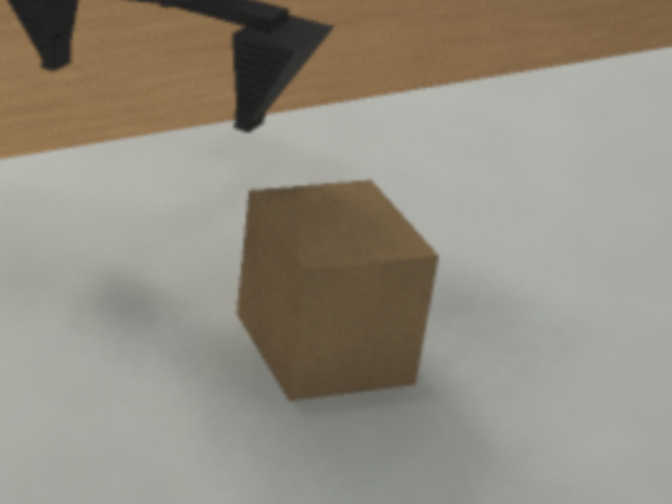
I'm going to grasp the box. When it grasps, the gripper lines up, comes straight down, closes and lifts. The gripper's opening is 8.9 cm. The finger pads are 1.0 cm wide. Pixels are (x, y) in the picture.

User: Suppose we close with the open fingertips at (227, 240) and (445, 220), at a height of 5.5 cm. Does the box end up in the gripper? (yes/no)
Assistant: yes
